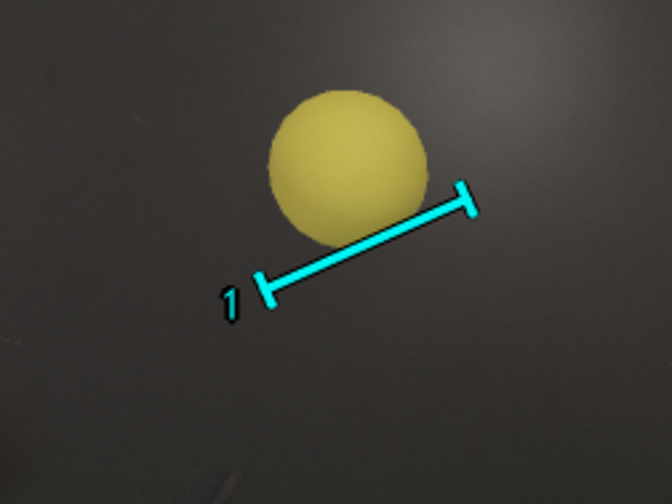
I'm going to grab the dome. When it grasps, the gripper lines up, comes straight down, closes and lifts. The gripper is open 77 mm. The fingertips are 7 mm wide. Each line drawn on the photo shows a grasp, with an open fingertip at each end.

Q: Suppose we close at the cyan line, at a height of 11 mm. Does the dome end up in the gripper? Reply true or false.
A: false
